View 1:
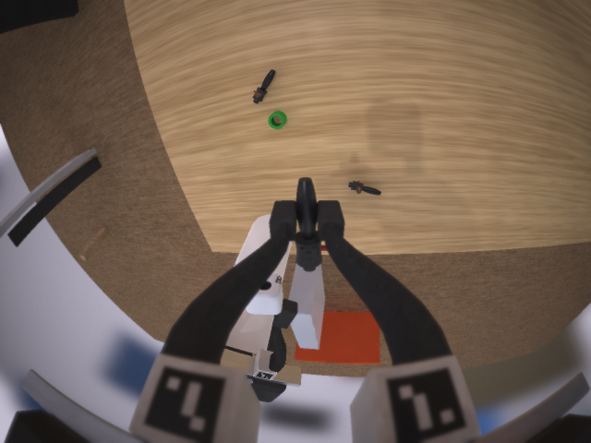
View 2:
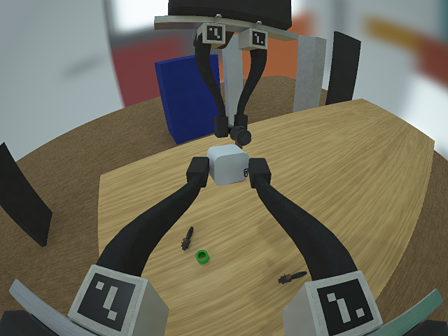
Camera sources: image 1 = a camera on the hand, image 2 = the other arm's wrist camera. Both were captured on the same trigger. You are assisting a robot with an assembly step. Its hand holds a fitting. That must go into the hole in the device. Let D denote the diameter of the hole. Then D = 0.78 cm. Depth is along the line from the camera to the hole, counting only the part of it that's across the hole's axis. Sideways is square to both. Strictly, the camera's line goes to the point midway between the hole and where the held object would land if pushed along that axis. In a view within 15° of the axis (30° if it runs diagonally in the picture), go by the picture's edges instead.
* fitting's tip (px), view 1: (309, 267)
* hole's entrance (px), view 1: (264, 285)
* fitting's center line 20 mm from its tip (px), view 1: (307, 233)
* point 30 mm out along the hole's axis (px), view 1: (258, 241)
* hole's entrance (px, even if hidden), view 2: (225, 156)
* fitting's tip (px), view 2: (247, 140)
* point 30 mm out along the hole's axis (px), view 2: (211, 141)
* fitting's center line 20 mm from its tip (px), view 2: (235, 132)
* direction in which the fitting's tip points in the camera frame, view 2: [0.40, 0.44, -0.80]
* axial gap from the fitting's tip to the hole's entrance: 0.0162 m
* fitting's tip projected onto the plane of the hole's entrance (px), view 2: (258, 147)
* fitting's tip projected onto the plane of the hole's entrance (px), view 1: (309, 290)
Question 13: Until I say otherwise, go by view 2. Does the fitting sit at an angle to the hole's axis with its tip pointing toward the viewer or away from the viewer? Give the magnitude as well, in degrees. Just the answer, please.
2° away
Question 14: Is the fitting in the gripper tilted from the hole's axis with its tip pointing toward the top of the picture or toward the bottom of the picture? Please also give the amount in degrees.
1° up
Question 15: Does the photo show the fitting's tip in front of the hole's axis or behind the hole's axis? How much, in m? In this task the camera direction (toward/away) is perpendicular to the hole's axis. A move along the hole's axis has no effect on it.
0.0163 m behind
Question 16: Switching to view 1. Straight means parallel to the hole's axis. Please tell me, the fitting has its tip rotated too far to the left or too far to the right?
Too far to the right.
